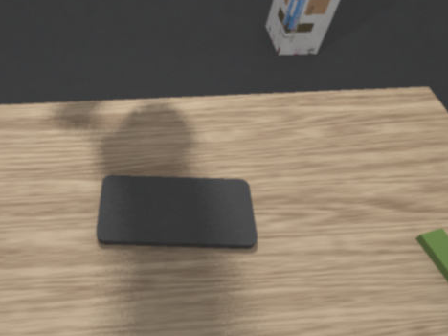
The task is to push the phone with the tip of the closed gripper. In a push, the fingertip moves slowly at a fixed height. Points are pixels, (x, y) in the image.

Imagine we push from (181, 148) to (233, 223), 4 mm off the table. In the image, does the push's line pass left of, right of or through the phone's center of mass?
Right of it

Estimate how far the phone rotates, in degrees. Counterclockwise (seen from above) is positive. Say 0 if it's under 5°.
-33
